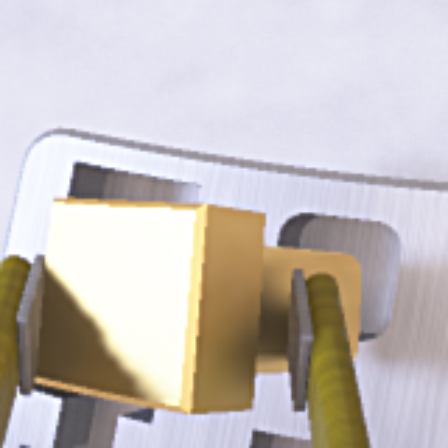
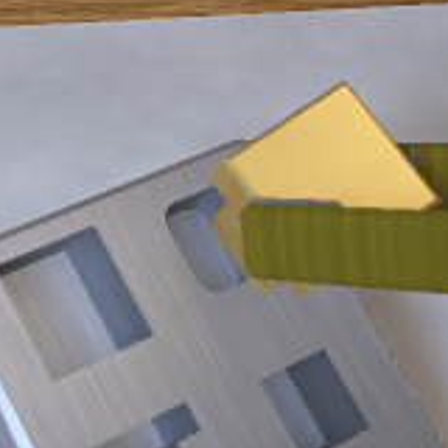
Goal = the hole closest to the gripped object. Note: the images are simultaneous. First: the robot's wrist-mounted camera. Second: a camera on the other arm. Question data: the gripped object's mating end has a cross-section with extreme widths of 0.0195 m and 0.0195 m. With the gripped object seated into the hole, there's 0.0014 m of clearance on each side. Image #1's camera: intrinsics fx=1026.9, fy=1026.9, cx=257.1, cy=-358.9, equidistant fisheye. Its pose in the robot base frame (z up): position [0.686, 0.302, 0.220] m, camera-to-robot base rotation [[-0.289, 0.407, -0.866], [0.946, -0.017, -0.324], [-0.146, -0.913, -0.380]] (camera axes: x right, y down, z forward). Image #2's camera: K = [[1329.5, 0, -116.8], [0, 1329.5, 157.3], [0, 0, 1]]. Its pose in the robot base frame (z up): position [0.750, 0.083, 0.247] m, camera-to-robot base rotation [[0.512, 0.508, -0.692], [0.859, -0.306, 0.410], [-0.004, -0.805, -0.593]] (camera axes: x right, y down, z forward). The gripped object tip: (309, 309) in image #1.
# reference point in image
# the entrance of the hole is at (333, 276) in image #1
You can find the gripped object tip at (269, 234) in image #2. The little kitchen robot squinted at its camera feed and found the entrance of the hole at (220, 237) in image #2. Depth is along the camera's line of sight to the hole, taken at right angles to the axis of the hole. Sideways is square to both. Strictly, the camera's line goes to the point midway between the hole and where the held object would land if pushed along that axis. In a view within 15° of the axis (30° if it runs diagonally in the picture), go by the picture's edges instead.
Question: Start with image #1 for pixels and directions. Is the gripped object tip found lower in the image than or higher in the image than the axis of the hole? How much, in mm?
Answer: 5 mm lower
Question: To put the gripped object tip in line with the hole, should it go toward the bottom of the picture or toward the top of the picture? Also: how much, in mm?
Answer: 5 mm up
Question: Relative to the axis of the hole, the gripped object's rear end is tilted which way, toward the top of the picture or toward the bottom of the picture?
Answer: Up
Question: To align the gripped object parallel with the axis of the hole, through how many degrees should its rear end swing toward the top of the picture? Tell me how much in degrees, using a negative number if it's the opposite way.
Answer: -3
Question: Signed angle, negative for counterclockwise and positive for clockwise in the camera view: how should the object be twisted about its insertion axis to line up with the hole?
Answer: 7°
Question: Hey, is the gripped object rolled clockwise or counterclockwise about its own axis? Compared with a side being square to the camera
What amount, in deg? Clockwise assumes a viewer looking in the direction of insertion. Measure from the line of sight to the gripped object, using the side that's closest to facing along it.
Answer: 2 degrees clockwise
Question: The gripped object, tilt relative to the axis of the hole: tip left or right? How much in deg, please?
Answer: 20 degrees right
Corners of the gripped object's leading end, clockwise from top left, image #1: (266, 255), (360, 256), (356, 366), (260, 358)
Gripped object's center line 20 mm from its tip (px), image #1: (233, 307)
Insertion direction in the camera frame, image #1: [0.28, 0.54, 0.79]
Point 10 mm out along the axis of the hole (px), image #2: (243, 221)
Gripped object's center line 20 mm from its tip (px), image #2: (294, 212)
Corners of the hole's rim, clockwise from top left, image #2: (157, 209), (233, 177), (283, 264), (207, 299)
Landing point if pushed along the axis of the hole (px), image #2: (233, 258)
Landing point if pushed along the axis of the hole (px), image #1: (330, 305)
